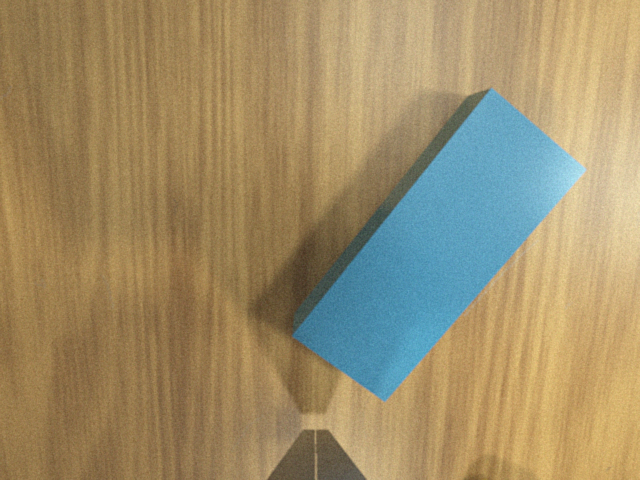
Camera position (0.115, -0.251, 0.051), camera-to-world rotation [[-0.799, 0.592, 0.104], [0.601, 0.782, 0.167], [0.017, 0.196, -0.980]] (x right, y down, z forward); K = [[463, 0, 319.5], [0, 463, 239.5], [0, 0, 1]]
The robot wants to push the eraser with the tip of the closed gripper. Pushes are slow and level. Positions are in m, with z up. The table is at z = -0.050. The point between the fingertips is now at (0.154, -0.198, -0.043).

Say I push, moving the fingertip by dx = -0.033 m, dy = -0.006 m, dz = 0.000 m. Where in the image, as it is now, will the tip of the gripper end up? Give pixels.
(422, 340)

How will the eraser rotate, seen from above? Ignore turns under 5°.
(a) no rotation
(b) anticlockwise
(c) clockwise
b
